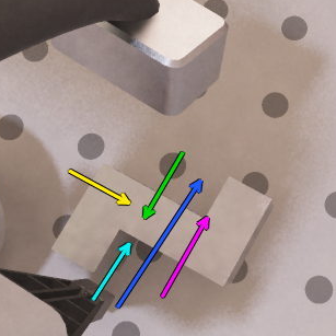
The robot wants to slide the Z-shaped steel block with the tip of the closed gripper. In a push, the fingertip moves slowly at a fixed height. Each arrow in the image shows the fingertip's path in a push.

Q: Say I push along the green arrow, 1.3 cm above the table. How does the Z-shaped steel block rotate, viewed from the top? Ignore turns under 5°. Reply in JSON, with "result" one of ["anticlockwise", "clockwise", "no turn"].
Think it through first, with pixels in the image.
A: The push goes from (182, 153) to (145, 217).
In the image, it goes mostly down.
The center of mass is at (171, 226).
The push's line passes left of the center of mass.
Pushing down, left of the center of mass, turns it counterclockwise.
Answer: {"result": "anticlockwise"}
